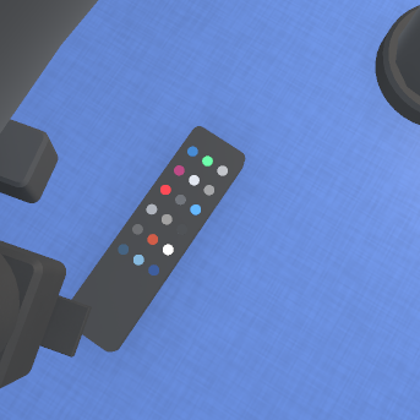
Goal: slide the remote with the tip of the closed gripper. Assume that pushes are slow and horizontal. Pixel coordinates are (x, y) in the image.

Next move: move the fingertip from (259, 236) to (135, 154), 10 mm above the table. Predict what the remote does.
It slides, and turns counterclockwise by about 45° (seen from above).
